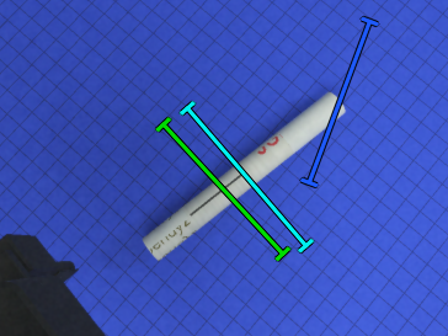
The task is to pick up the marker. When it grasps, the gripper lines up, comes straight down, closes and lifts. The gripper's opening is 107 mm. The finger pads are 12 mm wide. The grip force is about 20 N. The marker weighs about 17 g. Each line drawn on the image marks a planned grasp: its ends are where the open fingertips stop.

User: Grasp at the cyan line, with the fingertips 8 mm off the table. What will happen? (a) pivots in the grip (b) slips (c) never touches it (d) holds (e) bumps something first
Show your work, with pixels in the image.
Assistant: Open fingertips: (187, 108) and (305, 245)
Way in: clear.
The fingers overlap it by 8 mm from their tips.
Width at the pads: 15 mm
Once gripped, the pads press on it head-on.
Weight: about 17 g
Center of mass: (246, 174), 1 mm horizontally from the middle of where it's gripped
The pads can hold that.
Answer: d
